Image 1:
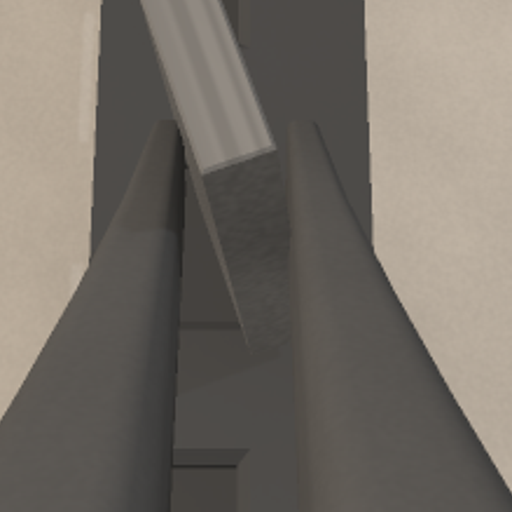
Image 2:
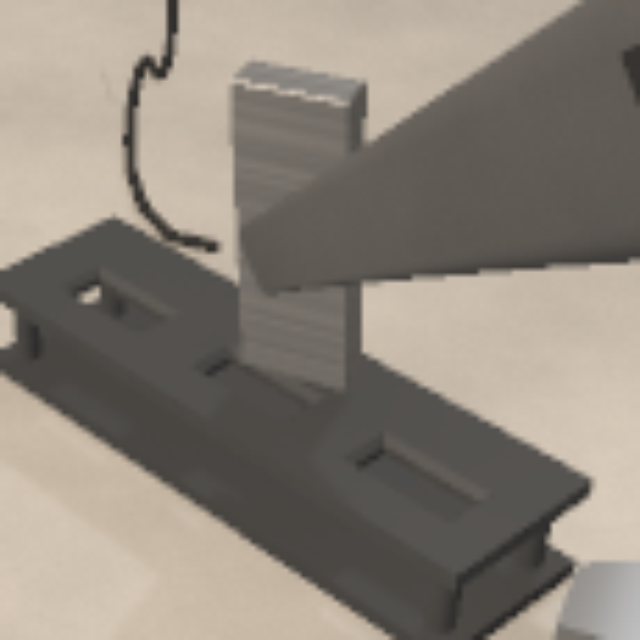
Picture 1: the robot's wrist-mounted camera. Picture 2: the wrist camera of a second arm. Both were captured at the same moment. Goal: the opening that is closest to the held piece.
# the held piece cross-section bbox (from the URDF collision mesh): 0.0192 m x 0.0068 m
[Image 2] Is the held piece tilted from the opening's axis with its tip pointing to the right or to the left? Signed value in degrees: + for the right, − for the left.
+3
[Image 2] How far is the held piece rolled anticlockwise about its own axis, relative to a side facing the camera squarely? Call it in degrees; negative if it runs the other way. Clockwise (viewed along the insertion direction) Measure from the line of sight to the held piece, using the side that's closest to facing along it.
-26
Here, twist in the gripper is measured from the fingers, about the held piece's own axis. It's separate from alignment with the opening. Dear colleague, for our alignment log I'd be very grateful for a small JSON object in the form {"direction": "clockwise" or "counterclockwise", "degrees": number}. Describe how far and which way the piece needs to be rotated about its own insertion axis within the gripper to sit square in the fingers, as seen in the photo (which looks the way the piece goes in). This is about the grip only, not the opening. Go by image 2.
{"direction": "clockwise", "degrees": 18}
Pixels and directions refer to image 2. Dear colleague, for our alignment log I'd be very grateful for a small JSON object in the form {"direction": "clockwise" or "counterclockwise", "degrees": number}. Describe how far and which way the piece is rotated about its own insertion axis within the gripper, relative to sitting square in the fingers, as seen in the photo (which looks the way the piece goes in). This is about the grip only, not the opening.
{"direction": "counterclockwise", "degrees": 18}
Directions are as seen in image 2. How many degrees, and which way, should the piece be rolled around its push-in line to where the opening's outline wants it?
18° clockwise.
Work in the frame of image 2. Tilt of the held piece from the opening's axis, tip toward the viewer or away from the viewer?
Away
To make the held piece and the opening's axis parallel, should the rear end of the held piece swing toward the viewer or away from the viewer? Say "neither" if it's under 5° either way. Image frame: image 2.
neither
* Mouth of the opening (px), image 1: (206, 236)
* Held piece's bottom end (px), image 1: (253, 270)
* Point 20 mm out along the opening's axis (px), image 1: (203, 169)
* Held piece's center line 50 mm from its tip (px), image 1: (208, 81)
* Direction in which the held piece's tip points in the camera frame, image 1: [0.09, 0.46, 0.88]
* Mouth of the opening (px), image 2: (256, 381)
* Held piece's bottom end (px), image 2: (300, 367)
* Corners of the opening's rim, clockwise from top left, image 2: (201, 366), (231, 349), (313, 396), (282, 414)
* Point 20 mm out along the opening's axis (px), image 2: (260, 280)
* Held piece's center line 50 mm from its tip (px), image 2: (297, 100)
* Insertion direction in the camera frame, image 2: [0.04, 0.72, 0.69]
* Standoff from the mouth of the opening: 3 mm
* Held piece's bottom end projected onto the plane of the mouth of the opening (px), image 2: (300, 381)
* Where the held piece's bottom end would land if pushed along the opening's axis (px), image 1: (252, 278)
